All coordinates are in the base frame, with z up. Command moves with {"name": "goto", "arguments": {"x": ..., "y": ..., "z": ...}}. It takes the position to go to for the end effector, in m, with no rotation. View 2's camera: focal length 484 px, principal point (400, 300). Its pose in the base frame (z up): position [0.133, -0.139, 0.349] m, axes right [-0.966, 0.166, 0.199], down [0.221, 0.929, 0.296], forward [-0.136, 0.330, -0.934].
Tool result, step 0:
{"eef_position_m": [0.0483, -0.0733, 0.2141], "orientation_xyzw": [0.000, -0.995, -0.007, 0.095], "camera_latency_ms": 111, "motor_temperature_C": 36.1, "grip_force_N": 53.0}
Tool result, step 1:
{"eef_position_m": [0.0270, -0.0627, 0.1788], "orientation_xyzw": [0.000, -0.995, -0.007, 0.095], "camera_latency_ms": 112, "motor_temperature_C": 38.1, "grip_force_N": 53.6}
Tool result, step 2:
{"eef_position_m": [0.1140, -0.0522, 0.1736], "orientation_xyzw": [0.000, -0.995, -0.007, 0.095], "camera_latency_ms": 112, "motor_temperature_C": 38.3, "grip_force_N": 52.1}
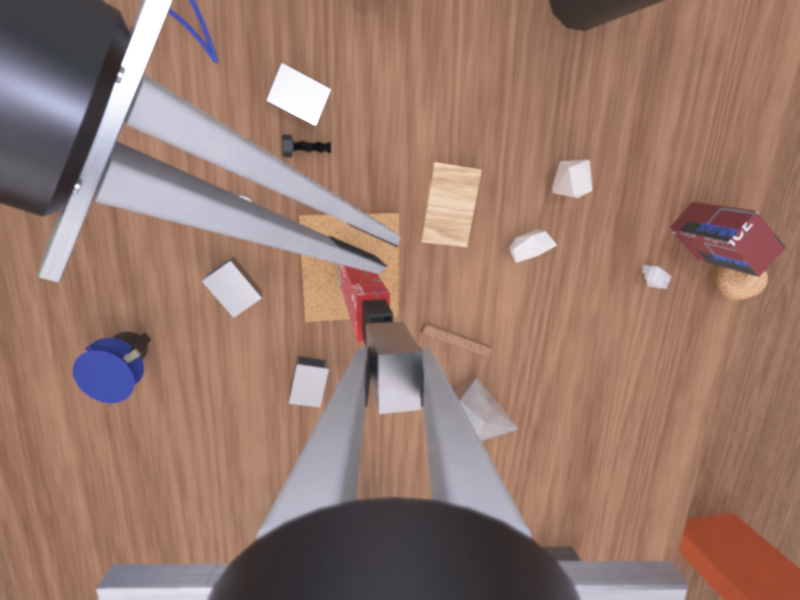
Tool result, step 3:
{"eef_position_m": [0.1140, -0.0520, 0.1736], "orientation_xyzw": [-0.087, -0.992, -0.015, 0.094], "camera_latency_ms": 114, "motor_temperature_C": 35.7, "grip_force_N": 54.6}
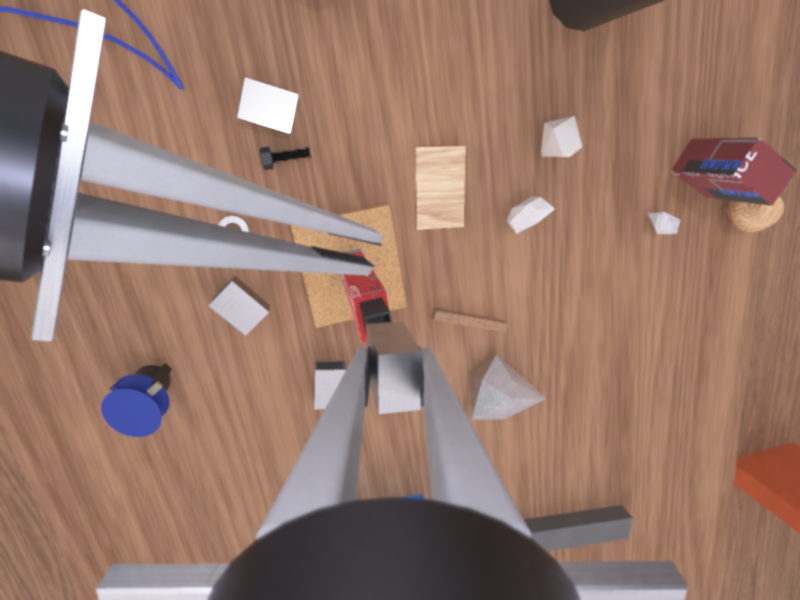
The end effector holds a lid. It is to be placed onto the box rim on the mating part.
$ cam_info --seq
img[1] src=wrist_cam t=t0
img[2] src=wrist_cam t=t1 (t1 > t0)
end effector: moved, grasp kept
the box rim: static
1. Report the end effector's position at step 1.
[0.0270, -0.0627, 0.1788]
